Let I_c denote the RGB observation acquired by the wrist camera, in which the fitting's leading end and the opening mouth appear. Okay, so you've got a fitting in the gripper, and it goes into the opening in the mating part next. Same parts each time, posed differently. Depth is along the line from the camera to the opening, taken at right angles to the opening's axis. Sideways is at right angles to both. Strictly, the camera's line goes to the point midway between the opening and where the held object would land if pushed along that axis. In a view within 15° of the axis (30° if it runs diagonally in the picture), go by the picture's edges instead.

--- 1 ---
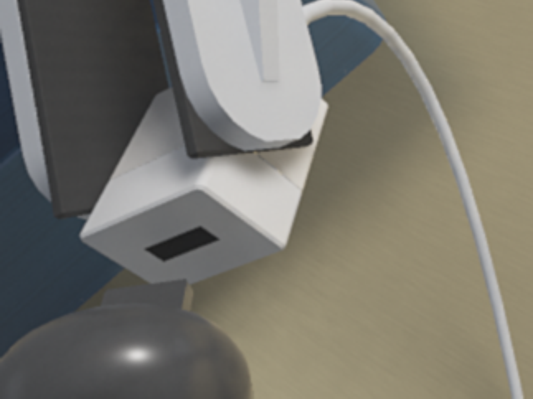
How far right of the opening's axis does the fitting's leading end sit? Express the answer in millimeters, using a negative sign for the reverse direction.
-1.3
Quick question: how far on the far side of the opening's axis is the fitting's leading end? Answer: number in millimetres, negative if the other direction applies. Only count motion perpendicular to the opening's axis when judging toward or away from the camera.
1.0
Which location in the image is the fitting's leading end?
(150, 289)
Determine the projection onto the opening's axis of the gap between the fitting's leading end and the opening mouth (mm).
6.3 mm

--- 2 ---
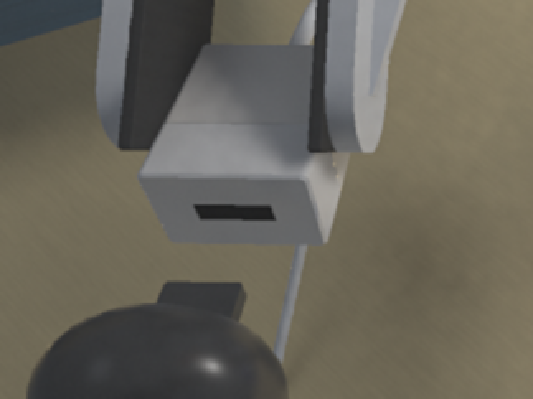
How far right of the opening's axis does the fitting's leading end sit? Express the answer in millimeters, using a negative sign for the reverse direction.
0.0
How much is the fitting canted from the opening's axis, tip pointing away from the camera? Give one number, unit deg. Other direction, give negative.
0
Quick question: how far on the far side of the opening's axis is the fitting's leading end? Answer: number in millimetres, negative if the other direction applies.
0.0
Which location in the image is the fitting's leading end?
(206, 287)
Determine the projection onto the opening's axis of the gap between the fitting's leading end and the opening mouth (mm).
11.1 mm
